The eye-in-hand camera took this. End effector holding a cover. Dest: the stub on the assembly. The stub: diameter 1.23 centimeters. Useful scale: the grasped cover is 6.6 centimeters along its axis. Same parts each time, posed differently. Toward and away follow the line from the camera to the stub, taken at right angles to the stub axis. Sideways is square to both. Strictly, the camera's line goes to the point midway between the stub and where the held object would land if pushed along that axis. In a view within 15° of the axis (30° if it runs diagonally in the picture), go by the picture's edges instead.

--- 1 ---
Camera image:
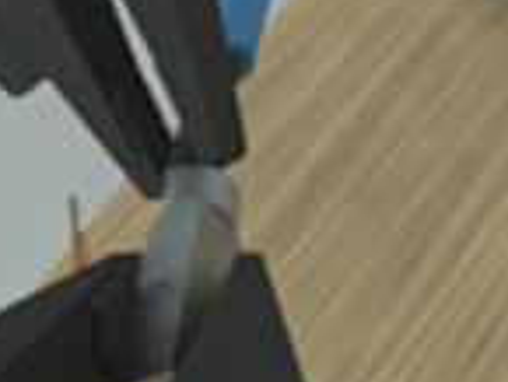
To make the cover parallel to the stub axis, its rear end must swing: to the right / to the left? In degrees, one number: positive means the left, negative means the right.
2
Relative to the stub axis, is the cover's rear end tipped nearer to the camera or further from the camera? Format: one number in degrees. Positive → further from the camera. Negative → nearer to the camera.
-1
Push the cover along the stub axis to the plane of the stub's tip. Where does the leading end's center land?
(204, 193)
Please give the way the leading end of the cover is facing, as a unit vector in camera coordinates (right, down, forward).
[-0.02, -0.72, 0.70]
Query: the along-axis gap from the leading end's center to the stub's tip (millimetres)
1.0 mm

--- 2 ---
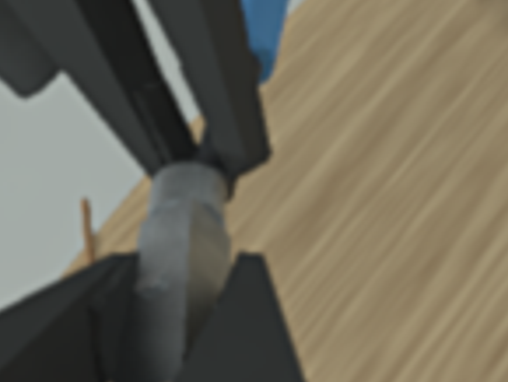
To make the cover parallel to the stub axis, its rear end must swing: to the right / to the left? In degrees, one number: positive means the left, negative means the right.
7
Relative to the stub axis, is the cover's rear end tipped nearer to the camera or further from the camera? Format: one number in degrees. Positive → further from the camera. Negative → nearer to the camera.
1
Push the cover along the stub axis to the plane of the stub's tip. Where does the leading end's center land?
(189, 188)
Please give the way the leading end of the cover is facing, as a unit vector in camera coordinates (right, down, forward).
[-0.10, -0.75, 0.65]
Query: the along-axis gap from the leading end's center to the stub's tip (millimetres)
1.3 mm

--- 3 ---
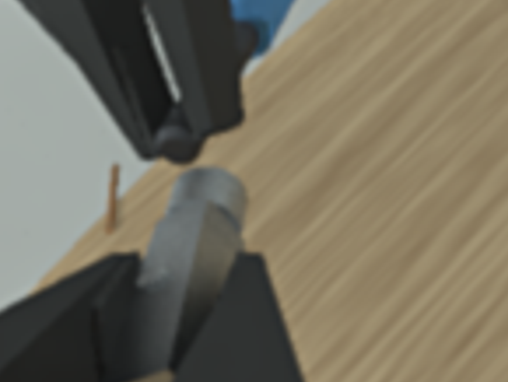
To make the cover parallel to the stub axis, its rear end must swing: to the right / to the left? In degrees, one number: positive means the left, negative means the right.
7
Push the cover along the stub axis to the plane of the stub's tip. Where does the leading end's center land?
(220, 173)
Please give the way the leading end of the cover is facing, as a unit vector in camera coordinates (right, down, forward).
[0.02, -0.72, 0.70]
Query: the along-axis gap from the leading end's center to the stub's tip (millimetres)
9.2 mm

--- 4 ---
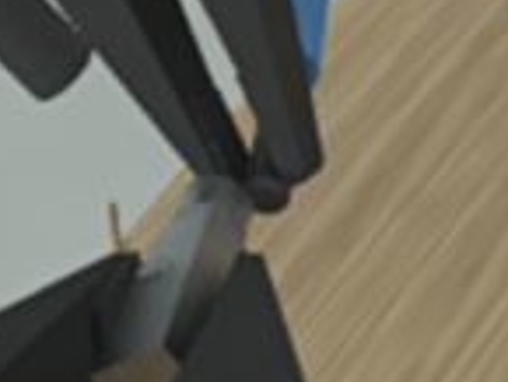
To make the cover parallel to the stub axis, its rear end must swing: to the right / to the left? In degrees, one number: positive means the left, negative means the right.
-3
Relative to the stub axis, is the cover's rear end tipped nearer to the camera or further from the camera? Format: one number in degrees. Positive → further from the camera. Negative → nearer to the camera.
-6
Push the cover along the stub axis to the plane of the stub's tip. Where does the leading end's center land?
(216, 204)
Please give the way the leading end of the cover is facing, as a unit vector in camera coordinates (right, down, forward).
[0.04, -0.63, 0.78]
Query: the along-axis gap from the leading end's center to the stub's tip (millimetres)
1.3 mm

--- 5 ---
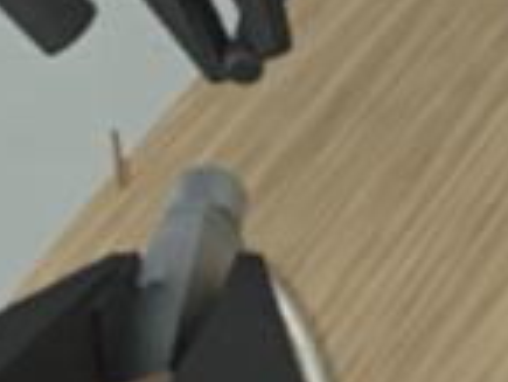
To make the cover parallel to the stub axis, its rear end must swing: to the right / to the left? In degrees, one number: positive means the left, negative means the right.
0
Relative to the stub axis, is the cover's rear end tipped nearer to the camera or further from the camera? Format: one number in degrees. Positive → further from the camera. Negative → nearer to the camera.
0
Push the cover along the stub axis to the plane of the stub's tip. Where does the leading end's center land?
(242, 71)
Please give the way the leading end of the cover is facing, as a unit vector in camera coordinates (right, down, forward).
[0.02, -0.72, 0.70]
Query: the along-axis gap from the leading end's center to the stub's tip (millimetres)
60.8 mm

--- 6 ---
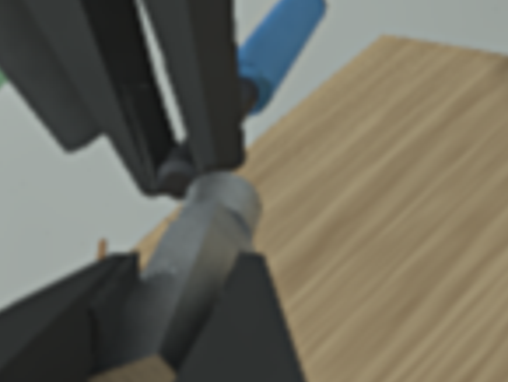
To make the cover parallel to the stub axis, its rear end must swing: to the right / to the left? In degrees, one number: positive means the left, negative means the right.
5
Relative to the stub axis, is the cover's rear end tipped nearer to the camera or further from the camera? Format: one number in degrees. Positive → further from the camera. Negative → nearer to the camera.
3
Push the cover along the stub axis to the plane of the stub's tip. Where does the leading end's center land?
(231, 191)
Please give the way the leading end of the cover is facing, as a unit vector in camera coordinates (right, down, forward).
[0.09, -0.66, 0.75]
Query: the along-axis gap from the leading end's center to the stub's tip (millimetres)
6.0 mm

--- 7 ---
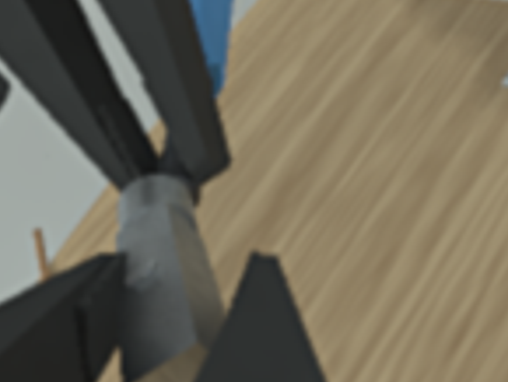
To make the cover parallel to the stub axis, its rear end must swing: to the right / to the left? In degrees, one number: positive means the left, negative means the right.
10
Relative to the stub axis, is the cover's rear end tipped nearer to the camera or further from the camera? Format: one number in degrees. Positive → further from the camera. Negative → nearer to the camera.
-6
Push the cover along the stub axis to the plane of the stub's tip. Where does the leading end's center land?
(157, 189)
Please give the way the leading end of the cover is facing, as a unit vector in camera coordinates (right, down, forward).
[-0.28, -0.63, 0.72]
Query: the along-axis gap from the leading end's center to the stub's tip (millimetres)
7.4 mm

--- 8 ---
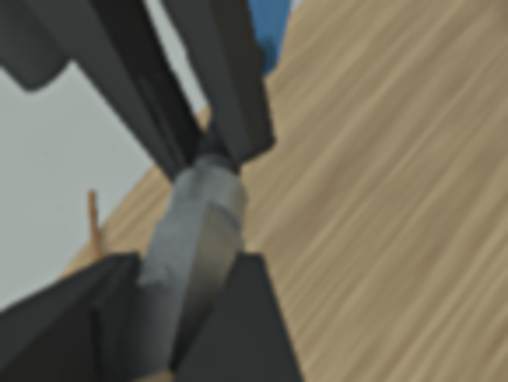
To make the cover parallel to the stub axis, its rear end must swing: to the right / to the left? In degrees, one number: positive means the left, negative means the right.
0
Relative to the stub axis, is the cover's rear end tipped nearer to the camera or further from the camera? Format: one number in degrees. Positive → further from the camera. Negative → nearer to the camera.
0
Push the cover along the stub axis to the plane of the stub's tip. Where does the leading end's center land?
(214, 178)
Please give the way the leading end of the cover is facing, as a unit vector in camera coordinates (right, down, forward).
[0.02, -0.72, 0.70]
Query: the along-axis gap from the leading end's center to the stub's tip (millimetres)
7.0 mm
